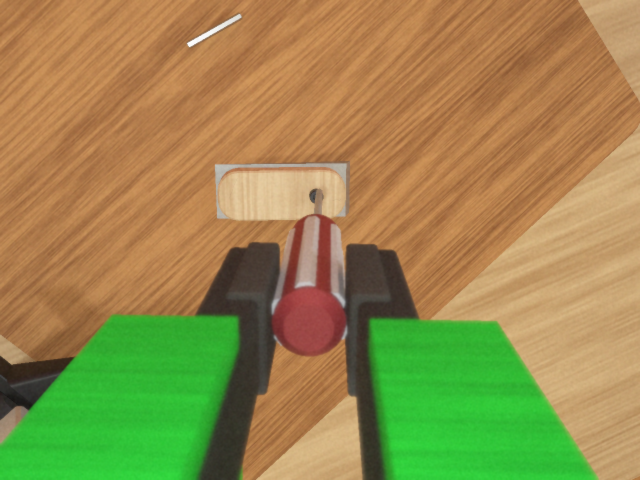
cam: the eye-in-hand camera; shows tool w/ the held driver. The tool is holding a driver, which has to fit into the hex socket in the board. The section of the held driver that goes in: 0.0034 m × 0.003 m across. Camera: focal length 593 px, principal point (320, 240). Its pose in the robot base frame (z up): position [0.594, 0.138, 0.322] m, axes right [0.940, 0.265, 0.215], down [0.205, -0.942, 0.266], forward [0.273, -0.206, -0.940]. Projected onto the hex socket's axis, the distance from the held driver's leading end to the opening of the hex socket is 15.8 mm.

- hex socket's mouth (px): (316, 197)
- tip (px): (319, 191)
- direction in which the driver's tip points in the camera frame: [0.02, -0.29, 0.96]
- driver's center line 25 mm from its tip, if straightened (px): (324, 202)
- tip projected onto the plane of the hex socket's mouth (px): (316, 185)

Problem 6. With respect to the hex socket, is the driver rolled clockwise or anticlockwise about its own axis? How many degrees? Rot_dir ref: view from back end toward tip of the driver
Hard to tell from this view: somewhere between 27° clockwise and 9° anticlockwise. A closer look or another angle would help.

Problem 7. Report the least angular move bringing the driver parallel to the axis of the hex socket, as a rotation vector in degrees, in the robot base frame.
[-3, 6, 0]

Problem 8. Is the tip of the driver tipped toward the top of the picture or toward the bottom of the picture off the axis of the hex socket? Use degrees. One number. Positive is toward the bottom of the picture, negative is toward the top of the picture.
-1

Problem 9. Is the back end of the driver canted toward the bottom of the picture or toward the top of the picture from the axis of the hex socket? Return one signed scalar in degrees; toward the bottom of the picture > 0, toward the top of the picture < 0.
1

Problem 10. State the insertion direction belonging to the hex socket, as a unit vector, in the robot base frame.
[0.12, 0.03, -0.99]

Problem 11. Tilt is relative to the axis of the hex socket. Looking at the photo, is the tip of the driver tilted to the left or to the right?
To the right.

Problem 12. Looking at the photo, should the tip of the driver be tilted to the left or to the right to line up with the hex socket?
To the left.

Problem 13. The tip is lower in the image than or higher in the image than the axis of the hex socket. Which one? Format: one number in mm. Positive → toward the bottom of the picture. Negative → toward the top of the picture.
-6

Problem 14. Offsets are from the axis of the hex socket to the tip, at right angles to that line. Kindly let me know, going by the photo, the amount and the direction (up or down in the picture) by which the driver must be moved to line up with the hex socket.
Down, 6 mm

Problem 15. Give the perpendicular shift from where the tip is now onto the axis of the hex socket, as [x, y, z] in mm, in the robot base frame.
[1.7, -5.7, 0.0]

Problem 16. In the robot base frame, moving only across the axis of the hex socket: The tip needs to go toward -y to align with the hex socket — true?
yes
